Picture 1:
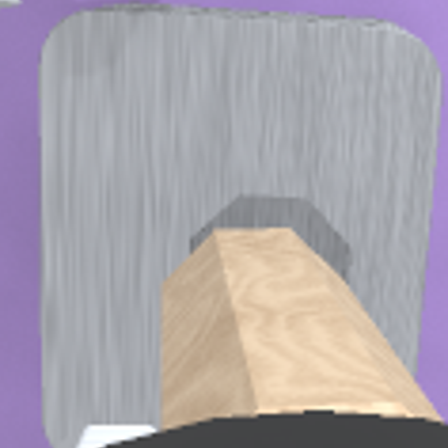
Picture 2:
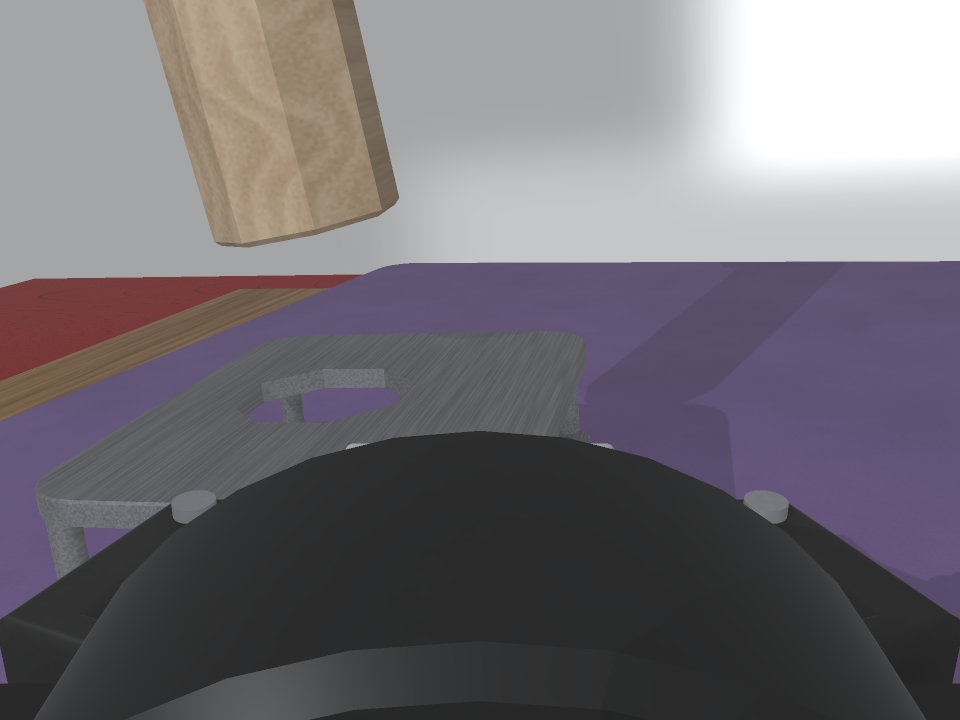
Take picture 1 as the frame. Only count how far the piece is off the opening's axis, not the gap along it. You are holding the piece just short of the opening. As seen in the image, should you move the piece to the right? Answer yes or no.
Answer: Yes

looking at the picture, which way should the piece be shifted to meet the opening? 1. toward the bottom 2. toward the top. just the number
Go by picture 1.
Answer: 1

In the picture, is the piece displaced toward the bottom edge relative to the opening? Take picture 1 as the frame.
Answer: No

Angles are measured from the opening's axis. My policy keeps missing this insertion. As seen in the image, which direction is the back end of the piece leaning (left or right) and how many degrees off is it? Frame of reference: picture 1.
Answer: Right, 7 degrees

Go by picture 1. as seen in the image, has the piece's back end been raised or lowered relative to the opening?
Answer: it's been raised.
